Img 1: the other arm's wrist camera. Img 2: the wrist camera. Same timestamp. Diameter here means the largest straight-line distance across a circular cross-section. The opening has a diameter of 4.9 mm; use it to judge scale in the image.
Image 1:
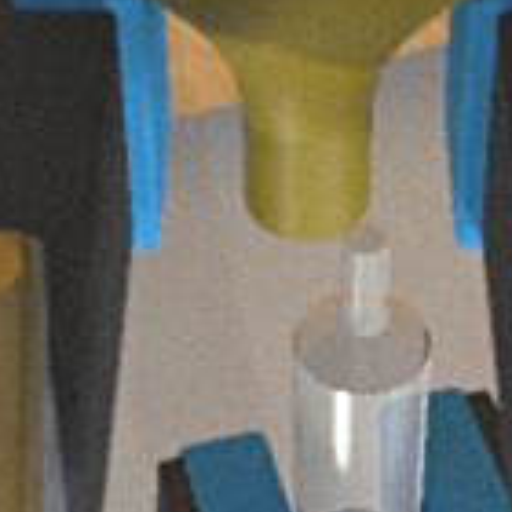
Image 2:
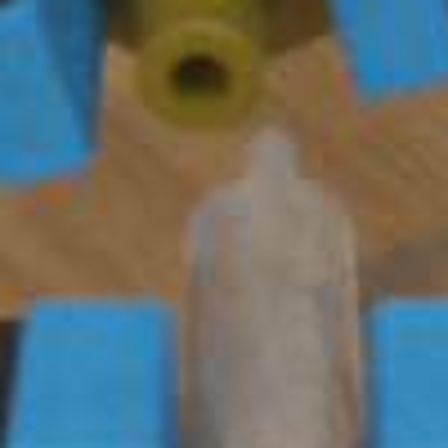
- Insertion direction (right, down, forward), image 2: [-0.01, -0.61, 0.79]
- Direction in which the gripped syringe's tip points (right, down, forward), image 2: [-0.01, -0.61, 0.79]
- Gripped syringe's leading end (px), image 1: [365, 239]

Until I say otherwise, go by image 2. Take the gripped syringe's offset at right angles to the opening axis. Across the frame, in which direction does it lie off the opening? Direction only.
right
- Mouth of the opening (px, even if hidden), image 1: [307, 199]

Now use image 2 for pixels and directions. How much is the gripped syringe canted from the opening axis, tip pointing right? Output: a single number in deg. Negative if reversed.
0

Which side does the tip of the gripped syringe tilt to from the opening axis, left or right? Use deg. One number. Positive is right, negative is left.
0
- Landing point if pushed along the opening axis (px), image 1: [366, 174]

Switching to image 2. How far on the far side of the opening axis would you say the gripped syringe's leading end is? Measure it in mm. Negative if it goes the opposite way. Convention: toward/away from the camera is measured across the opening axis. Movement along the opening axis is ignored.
+1.3

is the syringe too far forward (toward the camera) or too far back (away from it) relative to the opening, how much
too far back, 1.3 mm
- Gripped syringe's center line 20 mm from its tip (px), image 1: [360, 400]
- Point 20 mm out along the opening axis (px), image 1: [307, 371]
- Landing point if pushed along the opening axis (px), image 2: [269, 97]
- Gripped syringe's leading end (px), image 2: [269, 148]

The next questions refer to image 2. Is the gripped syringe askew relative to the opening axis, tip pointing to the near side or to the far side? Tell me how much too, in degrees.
0°
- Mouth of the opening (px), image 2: [200, 81]
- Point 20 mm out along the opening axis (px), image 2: [194, 230]

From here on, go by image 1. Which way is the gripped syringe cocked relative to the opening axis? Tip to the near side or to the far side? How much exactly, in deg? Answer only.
0°
